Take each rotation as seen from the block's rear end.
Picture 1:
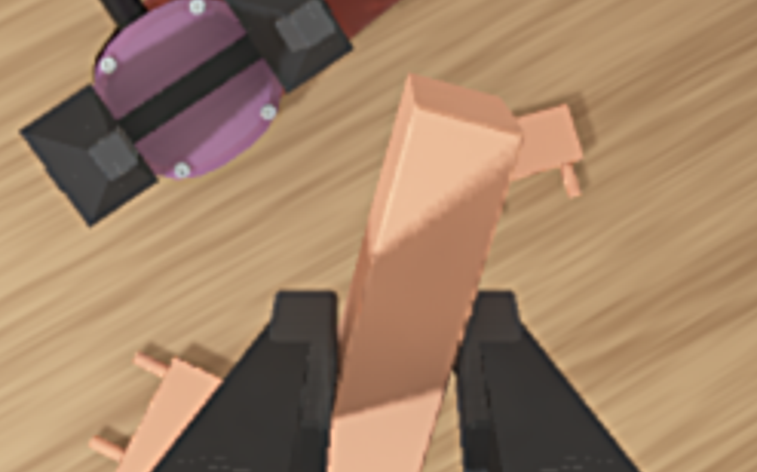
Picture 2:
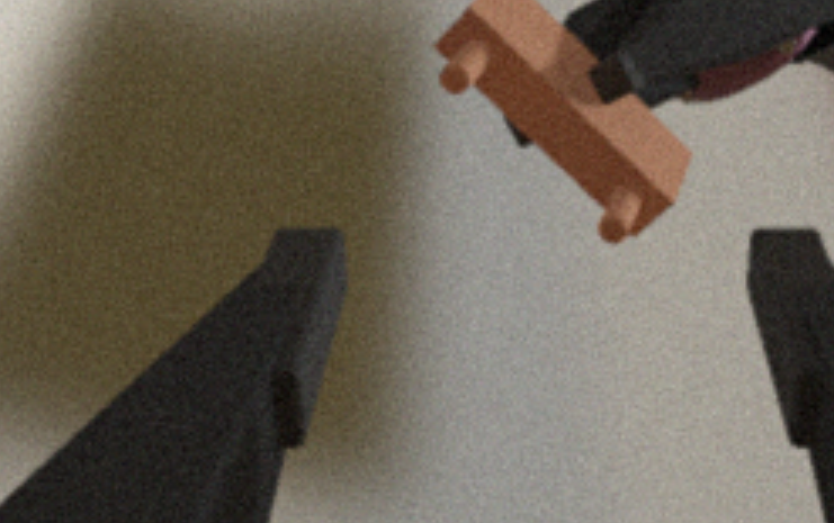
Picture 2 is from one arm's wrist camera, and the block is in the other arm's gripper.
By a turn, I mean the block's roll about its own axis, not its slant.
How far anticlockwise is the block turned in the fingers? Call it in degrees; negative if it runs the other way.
-15

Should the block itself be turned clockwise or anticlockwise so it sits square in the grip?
anticlockwise

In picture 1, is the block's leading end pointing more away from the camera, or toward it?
away
